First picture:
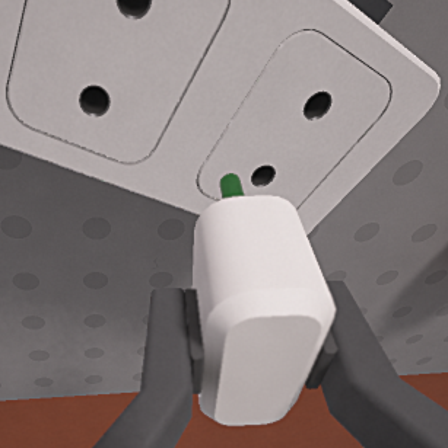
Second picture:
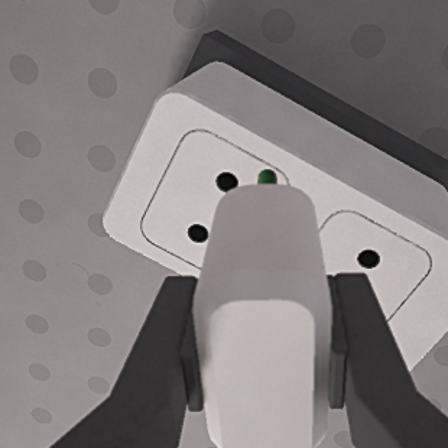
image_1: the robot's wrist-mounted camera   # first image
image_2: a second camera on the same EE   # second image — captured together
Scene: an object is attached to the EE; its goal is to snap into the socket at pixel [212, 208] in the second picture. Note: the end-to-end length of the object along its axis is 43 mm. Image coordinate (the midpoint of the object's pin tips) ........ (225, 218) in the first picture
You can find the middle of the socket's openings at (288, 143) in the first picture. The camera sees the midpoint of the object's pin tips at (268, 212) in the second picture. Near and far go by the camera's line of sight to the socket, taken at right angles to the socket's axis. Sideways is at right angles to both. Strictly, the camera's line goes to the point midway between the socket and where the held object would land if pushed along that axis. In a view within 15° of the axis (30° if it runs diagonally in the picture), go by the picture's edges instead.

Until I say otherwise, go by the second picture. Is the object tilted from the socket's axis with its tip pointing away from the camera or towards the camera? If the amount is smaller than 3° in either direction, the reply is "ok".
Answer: ok
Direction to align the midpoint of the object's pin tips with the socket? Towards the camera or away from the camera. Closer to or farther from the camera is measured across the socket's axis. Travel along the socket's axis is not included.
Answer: away
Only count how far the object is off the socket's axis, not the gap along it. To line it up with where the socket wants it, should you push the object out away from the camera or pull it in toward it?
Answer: Push out
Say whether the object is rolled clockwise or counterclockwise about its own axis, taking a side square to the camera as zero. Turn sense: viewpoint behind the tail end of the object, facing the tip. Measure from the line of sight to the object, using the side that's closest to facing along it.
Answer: counterclockwise
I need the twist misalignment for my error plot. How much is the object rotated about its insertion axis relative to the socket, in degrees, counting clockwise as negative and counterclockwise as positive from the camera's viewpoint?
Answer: 30°
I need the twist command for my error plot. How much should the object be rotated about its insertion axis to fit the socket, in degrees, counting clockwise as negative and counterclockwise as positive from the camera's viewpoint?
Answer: -30°
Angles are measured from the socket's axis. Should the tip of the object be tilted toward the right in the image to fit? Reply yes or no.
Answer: yes
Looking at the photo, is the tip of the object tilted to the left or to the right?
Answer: To the left.
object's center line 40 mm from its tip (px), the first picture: (256, 363)
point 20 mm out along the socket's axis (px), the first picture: (319, 195)
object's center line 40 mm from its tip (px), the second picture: (265, 369)
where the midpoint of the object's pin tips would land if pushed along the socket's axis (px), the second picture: (275, 184)
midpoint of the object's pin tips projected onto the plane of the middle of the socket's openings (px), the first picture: (211, 181)
